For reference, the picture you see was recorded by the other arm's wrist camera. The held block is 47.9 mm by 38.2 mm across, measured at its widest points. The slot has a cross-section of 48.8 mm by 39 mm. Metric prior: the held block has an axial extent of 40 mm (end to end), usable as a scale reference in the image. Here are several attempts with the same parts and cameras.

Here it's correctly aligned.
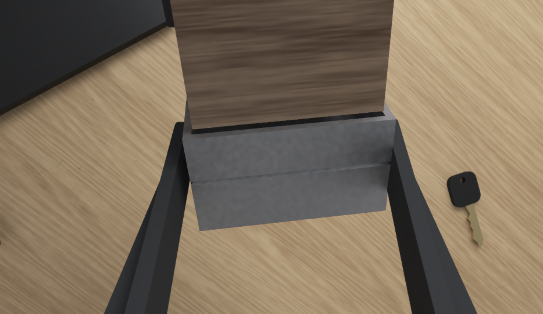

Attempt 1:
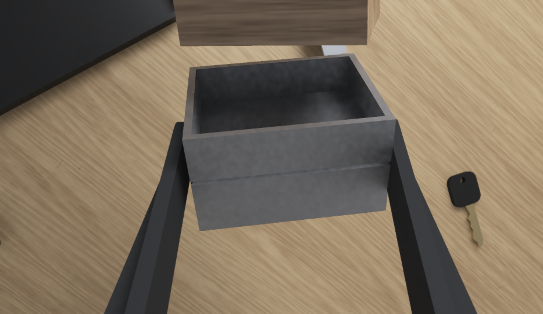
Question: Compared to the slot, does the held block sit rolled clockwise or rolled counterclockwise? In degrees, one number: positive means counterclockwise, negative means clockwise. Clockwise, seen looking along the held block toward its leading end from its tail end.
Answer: -21

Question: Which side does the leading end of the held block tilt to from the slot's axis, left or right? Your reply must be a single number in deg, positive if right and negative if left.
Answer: 1

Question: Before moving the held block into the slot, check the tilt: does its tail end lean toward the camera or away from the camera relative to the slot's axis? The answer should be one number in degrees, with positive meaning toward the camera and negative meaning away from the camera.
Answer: -8

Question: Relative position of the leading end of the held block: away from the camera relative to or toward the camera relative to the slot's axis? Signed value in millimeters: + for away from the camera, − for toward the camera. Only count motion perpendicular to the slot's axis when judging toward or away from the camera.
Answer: 8.9
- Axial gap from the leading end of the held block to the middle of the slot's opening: 14.3 mm

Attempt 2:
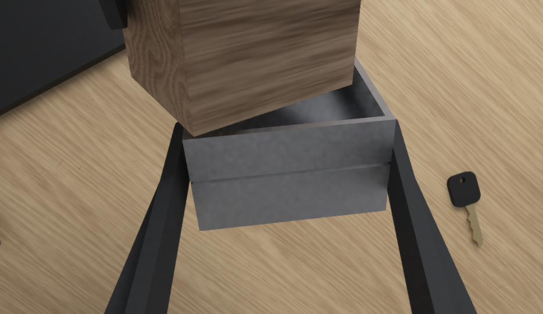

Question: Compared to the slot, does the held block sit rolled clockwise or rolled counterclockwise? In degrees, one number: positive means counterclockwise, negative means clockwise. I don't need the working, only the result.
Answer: 29

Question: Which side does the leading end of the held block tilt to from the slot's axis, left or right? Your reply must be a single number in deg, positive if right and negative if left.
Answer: -3

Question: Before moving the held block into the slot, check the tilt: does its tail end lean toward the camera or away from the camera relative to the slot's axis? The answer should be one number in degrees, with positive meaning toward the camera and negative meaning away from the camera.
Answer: 0

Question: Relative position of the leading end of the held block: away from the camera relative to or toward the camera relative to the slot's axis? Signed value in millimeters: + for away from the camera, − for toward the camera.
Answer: -0.7
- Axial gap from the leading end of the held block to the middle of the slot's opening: 4.0 mm

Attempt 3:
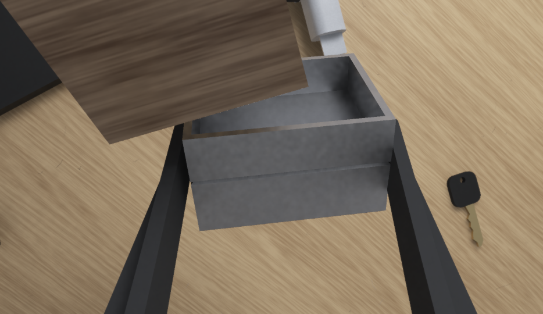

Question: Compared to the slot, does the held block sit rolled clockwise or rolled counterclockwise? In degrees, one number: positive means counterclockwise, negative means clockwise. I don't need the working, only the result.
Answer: 0

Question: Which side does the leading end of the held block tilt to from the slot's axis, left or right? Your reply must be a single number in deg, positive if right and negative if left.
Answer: 13

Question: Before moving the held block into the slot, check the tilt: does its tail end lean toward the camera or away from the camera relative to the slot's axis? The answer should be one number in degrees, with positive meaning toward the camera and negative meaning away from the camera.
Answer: 13

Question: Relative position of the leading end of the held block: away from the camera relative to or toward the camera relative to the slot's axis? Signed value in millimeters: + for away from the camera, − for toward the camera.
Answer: -6.2
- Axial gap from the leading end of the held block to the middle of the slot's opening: 11.4 mm

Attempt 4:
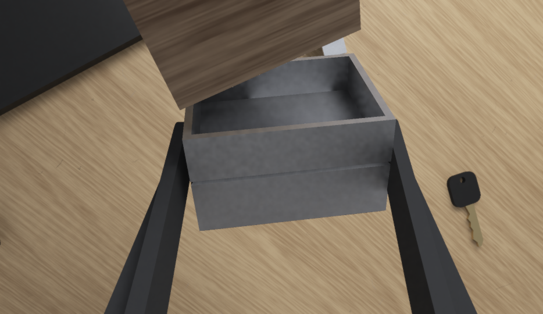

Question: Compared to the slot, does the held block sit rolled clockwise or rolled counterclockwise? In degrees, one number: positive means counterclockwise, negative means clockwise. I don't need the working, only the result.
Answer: 15

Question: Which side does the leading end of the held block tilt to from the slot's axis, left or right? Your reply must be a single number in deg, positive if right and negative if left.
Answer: 9

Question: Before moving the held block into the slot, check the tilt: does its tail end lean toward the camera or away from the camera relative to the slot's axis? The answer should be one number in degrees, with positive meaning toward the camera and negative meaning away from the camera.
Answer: 19

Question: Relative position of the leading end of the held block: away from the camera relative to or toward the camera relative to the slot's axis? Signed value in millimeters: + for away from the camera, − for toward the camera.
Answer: 1.4
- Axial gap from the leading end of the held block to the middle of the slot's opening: 18.3 mm

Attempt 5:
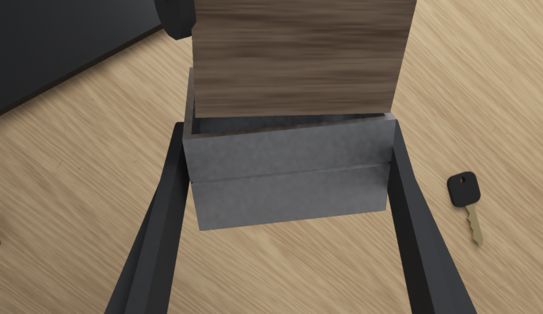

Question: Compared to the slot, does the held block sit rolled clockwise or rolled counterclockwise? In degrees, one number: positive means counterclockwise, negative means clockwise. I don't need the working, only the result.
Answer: 3

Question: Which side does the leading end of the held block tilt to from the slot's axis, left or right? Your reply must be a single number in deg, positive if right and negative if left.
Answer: -6

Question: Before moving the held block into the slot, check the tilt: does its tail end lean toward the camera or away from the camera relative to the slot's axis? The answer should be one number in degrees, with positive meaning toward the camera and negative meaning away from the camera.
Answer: 2

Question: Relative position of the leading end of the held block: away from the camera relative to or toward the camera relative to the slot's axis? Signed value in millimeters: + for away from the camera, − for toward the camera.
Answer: -2.3
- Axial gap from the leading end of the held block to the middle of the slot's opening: 4.5 mm
